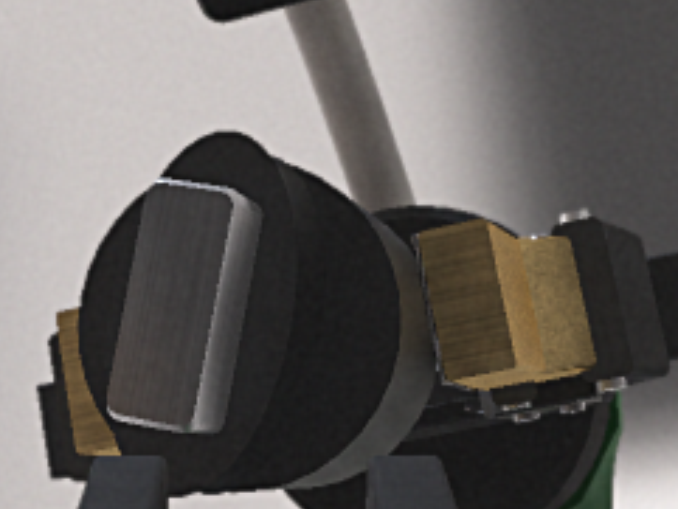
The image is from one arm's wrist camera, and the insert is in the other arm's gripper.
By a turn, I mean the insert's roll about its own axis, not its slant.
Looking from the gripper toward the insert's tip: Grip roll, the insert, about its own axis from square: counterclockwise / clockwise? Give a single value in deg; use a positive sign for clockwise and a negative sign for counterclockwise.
-21
